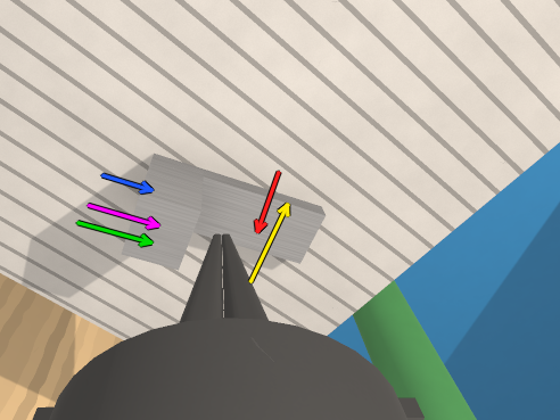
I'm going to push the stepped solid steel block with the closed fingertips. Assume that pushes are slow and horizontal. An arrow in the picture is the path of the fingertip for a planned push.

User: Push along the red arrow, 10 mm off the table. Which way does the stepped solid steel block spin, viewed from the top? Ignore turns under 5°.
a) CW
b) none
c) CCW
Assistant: a
